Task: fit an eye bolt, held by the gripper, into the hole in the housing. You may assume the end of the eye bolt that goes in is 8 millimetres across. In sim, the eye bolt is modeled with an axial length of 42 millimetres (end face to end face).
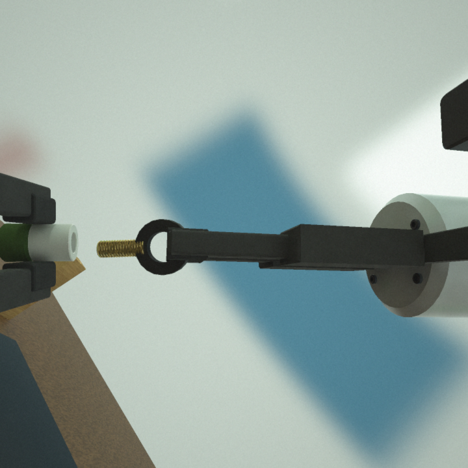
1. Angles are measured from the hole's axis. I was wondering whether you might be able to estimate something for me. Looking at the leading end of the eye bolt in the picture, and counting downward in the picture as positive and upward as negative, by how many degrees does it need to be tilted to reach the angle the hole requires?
-2°
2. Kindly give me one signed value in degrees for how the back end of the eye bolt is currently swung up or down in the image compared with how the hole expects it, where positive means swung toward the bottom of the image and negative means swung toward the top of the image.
-2°
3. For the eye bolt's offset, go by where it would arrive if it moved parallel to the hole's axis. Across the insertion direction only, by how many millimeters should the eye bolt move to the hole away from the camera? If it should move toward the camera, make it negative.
-3.9 mm
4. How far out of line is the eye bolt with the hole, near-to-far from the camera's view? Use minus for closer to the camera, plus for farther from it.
+3.9 mm
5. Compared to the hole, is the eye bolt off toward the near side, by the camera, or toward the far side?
Toward the far side, 3.9 mm.
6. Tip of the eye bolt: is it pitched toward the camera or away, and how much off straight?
Away, 16°
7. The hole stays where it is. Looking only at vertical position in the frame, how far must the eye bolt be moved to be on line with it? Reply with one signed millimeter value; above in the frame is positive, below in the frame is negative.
+3.0 mm
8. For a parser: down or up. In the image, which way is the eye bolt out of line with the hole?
down
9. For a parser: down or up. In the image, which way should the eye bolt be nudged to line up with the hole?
up
